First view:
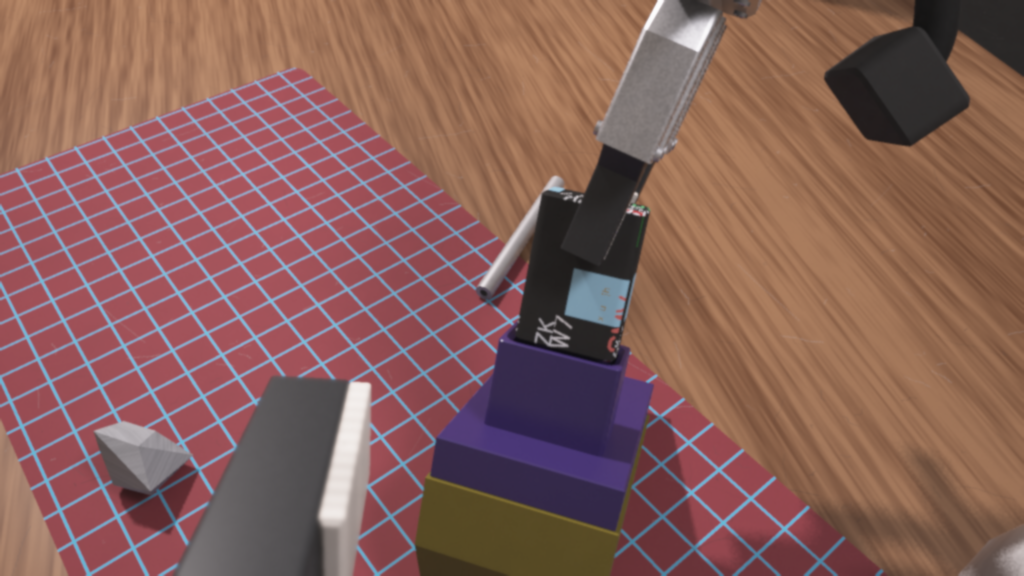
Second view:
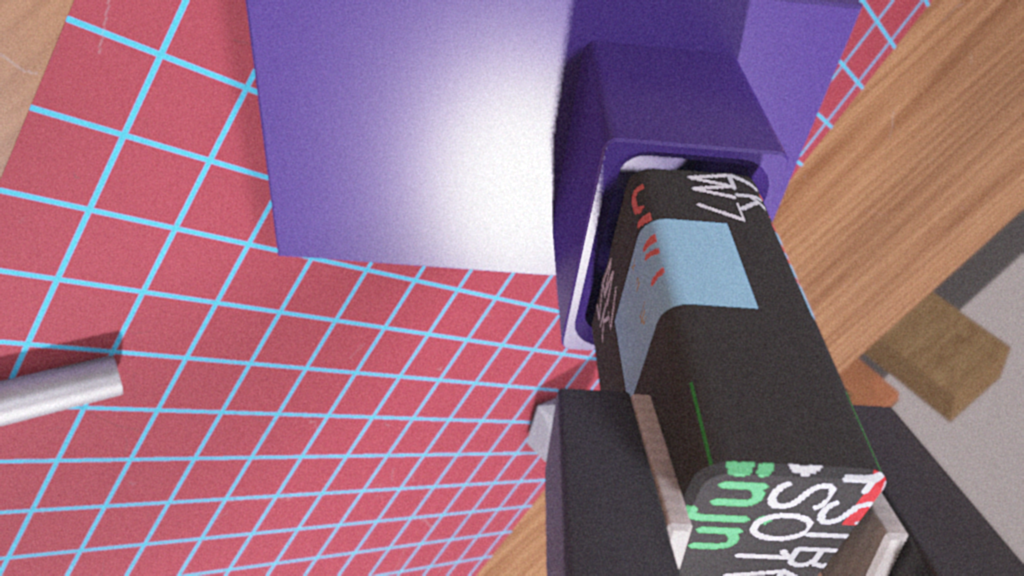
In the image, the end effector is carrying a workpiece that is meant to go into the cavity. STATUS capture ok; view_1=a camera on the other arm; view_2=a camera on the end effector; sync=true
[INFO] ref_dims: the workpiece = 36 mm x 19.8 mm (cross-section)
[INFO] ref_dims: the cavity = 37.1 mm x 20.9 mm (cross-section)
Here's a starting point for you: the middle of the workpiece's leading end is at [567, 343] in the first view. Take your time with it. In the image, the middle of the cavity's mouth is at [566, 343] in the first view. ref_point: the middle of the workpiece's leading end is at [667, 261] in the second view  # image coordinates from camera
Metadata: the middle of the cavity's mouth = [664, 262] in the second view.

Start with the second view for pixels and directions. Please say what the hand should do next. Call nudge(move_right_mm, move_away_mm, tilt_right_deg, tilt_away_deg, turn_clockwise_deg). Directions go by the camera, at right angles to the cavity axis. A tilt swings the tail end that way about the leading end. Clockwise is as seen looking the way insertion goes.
nudge(-0.5, 0.2, 0, 0, 0)

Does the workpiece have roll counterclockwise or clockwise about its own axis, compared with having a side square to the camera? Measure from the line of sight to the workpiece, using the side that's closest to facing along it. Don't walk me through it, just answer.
clockwise
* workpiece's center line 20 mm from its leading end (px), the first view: [578, 290]
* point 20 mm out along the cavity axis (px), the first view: [577, 290]
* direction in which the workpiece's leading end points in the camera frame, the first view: [-0.17, 0.95, 0.27]
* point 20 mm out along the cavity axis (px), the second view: [686, 352]
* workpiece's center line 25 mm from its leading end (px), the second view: [696, 377]
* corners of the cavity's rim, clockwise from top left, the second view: [624, 161], [762, 172], [696, 344], [582, 337]
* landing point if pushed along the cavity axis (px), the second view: [667, 260]
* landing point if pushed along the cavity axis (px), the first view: [567, 343]
